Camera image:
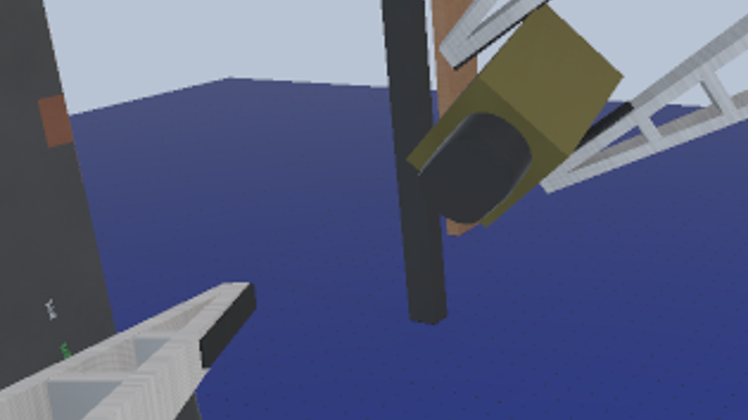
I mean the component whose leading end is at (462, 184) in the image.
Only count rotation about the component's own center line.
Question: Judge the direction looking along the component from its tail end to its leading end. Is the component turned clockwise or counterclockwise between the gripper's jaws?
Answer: clockwise
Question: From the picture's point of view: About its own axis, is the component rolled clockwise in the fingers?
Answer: no
